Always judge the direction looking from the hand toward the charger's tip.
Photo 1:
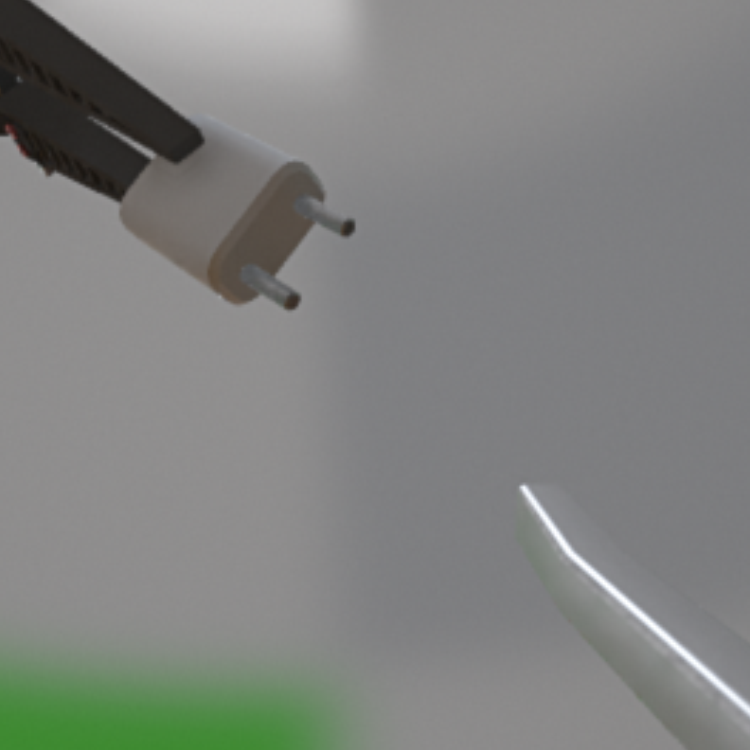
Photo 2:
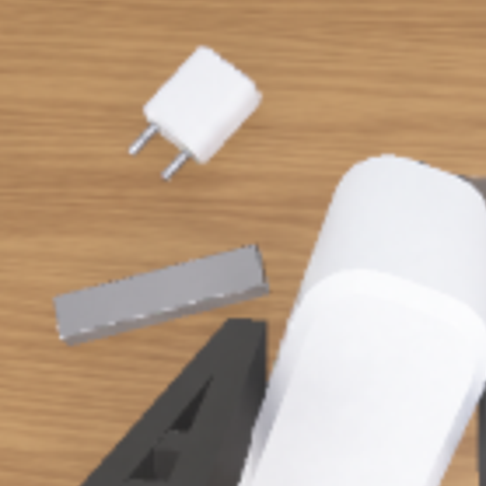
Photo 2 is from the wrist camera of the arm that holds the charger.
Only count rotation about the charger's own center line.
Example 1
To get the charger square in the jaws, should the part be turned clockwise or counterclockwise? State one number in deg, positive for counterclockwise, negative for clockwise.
17
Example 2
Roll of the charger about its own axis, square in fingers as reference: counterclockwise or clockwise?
clockwise
